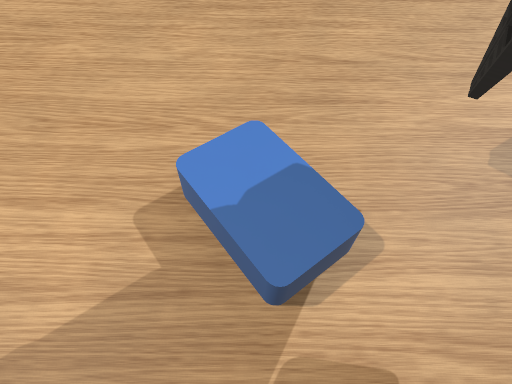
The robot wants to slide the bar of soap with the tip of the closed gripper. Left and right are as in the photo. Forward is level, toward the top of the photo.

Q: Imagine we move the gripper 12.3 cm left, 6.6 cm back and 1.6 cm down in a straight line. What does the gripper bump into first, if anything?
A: Nothing
